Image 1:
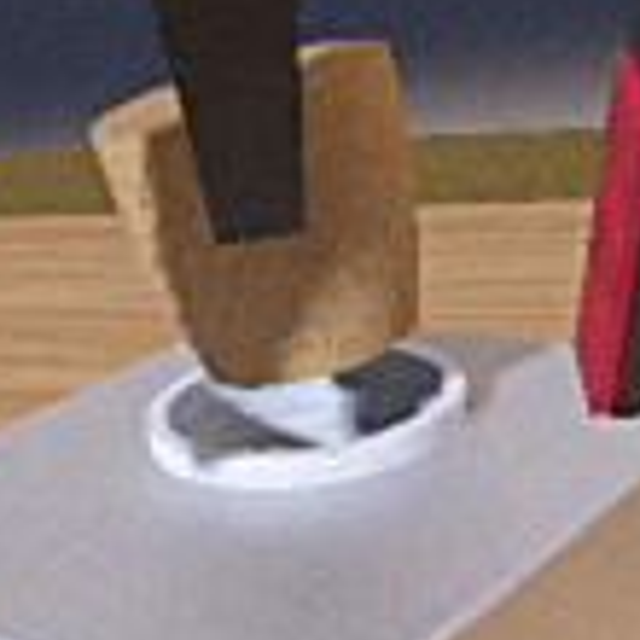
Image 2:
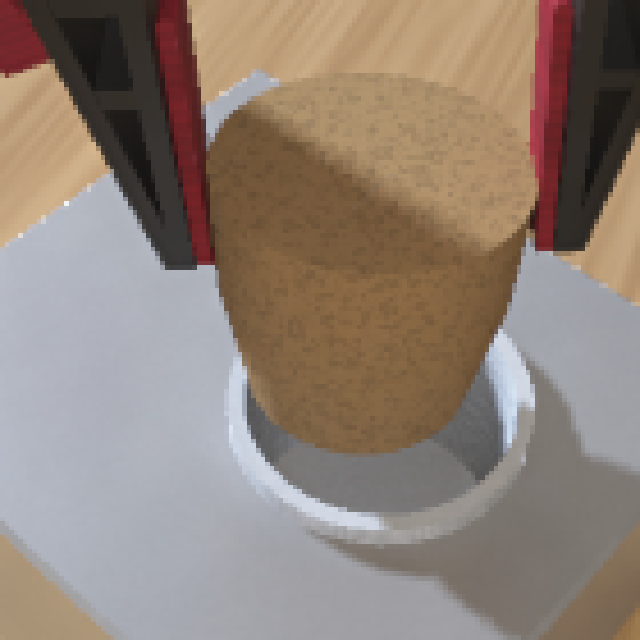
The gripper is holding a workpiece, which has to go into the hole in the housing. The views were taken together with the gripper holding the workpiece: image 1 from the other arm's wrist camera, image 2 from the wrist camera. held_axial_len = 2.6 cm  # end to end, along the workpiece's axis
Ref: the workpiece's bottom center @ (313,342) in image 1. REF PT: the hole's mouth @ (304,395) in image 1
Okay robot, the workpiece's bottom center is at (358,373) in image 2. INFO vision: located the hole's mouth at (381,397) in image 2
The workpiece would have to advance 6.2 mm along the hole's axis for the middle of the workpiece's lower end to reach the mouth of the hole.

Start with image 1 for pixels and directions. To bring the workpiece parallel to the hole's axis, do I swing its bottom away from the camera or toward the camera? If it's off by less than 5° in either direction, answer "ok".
ok
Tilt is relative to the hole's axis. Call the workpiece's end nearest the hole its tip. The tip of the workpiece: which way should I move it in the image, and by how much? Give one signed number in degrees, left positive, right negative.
8.2°
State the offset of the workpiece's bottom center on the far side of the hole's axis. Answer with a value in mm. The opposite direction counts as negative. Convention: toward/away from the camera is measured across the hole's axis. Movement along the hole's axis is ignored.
-2.6
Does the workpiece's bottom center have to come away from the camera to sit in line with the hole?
yes
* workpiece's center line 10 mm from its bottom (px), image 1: (284,244)
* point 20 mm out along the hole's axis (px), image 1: (277,197)
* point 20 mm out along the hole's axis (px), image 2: (391,270)
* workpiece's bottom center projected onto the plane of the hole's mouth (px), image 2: (356,409)
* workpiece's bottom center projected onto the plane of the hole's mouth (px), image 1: (321,402)
